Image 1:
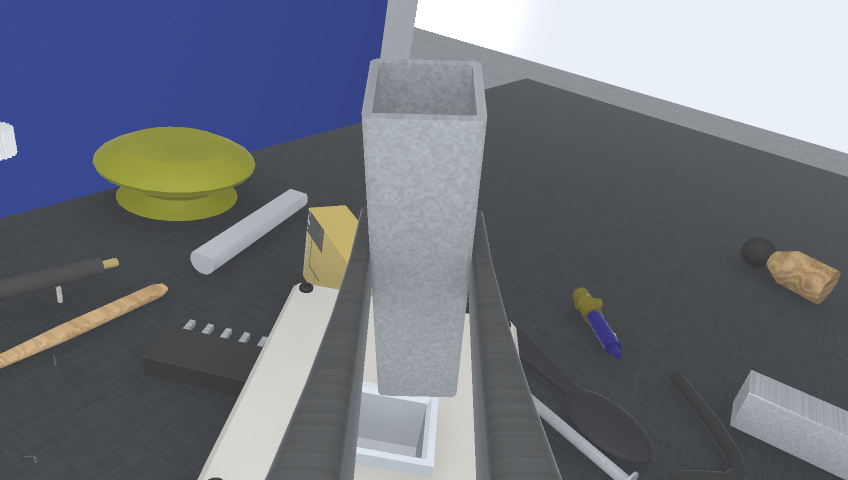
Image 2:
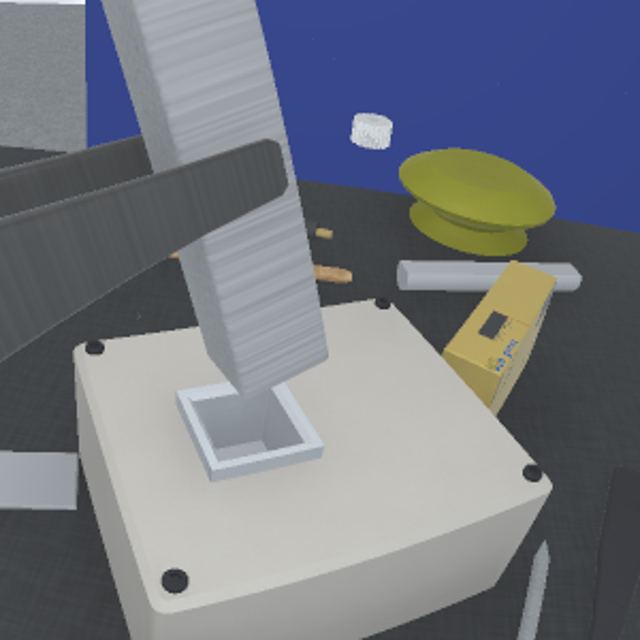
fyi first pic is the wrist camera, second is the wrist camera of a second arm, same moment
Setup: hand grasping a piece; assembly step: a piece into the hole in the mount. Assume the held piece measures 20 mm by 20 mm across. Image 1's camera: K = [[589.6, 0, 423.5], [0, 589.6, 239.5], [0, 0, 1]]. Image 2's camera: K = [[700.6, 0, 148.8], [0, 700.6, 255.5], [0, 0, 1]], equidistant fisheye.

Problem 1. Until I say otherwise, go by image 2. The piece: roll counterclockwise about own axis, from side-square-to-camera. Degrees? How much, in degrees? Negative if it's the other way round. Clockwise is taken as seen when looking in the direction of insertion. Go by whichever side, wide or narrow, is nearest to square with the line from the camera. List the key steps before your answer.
Across its lower end, its midline runs from (224, 375) to (307, 335)
Square to the camera, that would run from (220, 366) to (312, 344)
So it's rolled about 20° counterclockwise
Final answer: 20
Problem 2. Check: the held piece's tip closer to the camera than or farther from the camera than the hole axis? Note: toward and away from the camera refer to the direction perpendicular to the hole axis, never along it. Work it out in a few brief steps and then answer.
Image 2: lower end at (266, 355), hole at (248, 418)
Image 1: lower end at (418, 363), hole at (389, 419)
Let g be the gap along the axis, d the offset away from image 2's camera, and s the offset to the right in image 2
s ≈ 1.9 mm
In image 2 it looks 13.5 mm out along the axis: 0.73 g + 0.68 d - 0.01 s = 13.5
In image 1 it looks 4.5 mm across the axis (right is positive): -0.9 d + 0.44 s = 4.5
Solving: g = 22.3 mm, d = -4.1 mm
Final answer: closer
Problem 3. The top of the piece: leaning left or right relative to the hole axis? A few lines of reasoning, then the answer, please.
Lower end at (266, 355)
50 mm back along its center line: (210, 131)
If it were straight, that would be at (295, 127)
The difference has a component of 84.3 px left
At about 5.69 px/mm, that's 84.3 / 5.69 = 14.8 mm
Its top leans asin(14.8 / 50) = 17° that way, so its lower end points right
Final answer: left
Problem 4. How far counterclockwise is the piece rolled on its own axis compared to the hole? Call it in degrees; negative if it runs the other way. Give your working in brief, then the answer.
Across its lower end, its midline runs from (224, 375) to (307, 335)
Matched to the hole, that would run from (222, 373) to (309, 337)
So it's rolled about 5° counterclockwise
Final answer: 5
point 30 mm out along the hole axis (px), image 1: (406, 336)
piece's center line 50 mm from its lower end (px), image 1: (421, 222)
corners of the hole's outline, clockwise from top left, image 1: (359, 388), (427, 400), (422, 454), (347, 441)
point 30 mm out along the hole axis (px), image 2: (263, 312)
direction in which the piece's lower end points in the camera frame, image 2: [0.27, 0.86, 0.44]
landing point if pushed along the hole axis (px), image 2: (254, 430)
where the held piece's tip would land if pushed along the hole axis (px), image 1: (405, 423)
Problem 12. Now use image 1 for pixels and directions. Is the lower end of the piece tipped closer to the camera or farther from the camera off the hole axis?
farther
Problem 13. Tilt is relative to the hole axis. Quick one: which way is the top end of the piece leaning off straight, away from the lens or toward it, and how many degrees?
Toward the lens, 16°
